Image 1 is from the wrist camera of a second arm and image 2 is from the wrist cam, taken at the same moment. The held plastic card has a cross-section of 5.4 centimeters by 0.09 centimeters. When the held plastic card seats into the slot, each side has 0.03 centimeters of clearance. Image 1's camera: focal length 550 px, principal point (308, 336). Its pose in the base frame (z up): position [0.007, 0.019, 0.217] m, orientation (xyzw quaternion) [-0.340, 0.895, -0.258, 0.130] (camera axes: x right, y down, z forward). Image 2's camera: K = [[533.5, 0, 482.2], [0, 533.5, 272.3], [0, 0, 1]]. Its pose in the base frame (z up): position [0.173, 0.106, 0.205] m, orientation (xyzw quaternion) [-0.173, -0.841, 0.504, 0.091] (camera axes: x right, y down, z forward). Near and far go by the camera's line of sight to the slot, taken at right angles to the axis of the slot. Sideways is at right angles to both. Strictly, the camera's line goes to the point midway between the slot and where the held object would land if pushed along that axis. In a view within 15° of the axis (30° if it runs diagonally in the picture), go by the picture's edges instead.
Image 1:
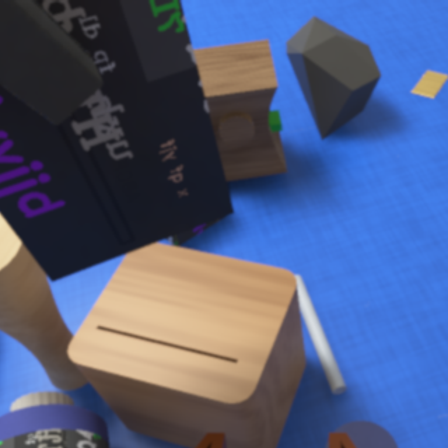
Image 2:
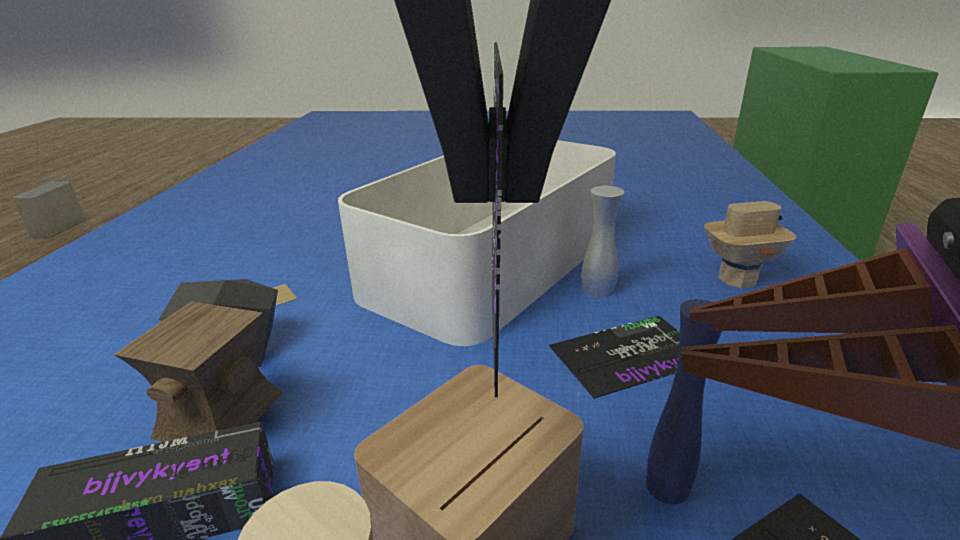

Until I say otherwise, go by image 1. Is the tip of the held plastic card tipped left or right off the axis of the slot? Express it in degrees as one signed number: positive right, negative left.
1
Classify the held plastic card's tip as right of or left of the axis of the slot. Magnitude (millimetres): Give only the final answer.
Right, 7.4 mm
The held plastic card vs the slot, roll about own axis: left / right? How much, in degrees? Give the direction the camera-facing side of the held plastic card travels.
Right, 42°
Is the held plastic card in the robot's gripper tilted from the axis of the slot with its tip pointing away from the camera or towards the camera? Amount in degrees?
Away, 1°
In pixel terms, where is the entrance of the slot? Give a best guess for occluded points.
(165, 343)
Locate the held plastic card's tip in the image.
(145, 246)
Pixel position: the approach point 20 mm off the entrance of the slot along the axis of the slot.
(148, 310)
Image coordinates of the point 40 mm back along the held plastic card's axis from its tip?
(88, 126)
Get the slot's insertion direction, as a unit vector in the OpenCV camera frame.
[0.06, 0.55, 0.83]
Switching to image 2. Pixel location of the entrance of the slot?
(496, 459)
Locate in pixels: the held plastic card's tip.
(494, 339)
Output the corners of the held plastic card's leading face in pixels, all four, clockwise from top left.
(491, 297), (494, 297), (497, 394), (494, 394)
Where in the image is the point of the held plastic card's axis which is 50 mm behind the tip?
(496, 194)
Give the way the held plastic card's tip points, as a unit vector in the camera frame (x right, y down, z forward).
[0.00, 0.87, 0.49]
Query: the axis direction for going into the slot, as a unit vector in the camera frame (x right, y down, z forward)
[0.02, 0.88, 0.48]
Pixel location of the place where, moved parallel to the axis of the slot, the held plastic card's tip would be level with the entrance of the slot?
(495, 443)
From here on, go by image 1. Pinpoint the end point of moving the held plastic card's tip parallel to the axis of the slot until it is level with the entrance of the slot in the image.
(185, 335)
